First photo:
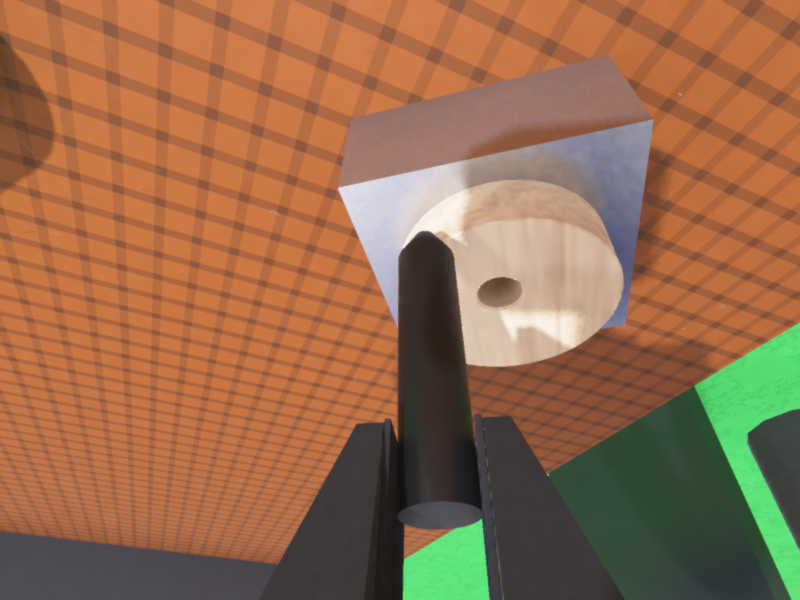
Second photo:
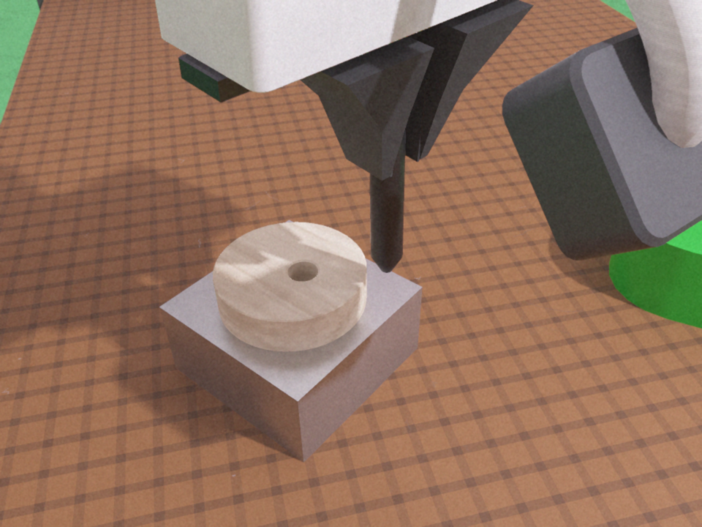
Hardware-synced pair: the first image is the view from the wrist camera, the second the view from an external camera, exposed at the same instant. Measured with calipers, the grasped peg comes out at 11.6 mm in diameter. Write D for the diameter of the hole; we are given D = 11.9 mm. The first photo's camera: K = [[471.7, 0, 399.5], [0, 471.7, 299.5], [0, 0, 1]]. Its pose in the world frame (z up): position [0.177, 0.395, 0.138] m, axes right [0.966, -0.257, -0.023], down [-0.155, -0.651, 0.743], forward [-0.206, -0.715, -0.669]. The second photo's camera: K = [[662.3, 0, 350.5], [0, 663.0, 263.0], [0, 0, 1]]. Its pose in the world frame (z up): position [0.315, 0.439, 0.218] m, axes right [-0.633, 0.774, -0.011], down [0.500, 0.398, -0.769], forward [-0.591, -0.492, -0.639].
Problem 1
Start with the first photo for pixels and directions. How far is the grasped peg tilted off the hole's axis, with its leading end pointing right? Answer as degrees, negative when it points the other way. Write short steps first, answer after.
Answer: Leading end at [424, 238]
50 mm back along its center line: [437, 462]
If it were straight, that would be at [428, 462]
The difference has a component of 8.2 px right
At about 6.8 px/mm, that's 8.2 / 6.8 = 1.2 mm
Its tail end leans asin(1.2 / 50) = 1° that way, so its leading end points left
Answer: -1
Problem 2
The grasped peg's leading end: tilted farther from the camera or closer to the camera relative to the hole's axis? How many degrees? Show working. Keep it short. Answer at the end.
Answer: Leading end at [424, 238]
50 mm back along its center line: [437, 462]
If it were straight, that would be at [428, 462]
The difference has a component of 0.7 px farther from the camera
At about 2.92 px/mm, that's 0.7 / 2.92 = 0.2 mm
Its tail end leans asin(0.2 / 50) = 0° that way
Answer: 0 deg
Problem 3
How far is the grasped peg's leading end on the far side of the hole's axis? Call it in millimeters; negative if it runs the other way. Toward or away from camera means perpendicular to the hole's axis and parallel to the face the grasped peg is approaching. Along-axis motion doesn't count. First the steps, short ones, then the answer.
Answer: The first photo: leading end at [424, 238], hole at [500, 294]
The second photo: leading end at [386, 268], hole at [302, 270]
Let g be the gap along the axis, d the offset away from the first photo's camera, and s the offset to the right in the first photo
s ≈ -16.4 mm
In the first photo it looks -14.6 mm out along the axis: 0.74 g + 0.66 d + 0.06 s = -14.6
In the second photo it looks 30.9 mm across the axis (right is positive): -0.64 d - 0.77 s = 30.9
Solving: g = 7.1 mm, d = -28.6 mm
Answer: -28.6
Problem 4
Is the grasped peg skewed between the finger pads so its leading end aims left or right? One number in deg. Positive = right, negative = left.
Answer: -1
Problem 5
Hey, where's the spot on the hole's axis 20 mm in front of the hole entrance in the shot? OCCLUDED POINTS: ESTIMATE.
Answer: [509, 356]
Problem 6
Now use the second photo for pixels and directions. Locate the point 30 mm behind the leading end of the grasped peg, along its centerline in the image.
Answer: [387, 202]
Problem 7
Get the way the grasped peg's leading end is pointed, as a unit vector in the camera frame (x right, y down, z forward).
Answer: [0.03, 0.76, 0.65]
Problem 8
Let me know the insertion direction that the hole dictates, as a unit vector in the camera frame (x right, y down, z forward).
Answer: [0.01, 0.77, 0.64]
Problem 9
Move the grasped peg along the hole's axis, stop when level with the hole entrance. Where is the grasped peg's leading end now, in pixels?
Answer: [386, 283]
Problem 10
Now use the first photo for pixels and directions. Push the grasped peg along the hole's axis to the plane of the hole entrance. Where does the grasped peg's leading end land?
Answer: [424, 217]
